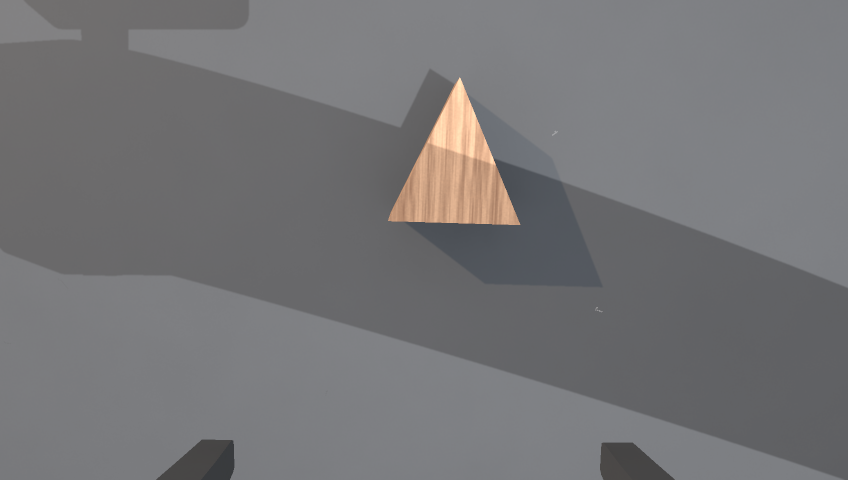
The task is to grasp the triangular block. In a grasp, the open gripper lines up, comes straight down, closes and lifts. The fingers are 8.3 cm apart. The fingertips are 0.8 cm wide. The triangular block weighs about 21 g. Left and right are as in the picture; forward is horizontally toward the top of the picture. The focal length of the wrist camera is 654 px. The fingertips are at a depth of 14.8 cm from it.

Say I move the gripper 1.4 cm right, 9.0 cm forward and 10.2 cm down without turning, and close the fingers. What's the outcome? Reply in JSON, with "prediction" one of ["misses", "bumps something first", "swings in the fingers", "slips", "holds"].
{"prediction": "holds"}
